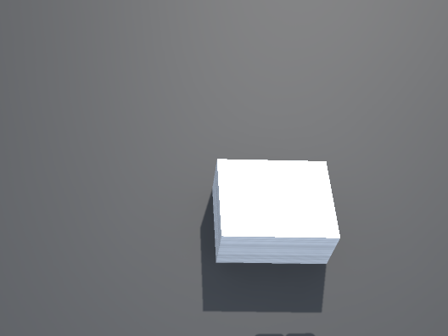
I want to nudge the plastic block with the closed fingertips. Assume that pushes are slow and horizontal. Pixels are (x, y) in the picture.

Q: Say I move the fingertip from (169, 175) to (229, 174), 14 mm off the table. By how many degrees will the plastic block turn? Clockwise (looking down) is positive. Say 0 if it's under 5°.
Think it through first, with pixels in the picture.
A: In the picture, it goes mostly right.
The center of mass is at (271, 211).
The push's line passes above the center of mass.
Pushing right, above the center of mass, turns it clockwise.
Answer: 17
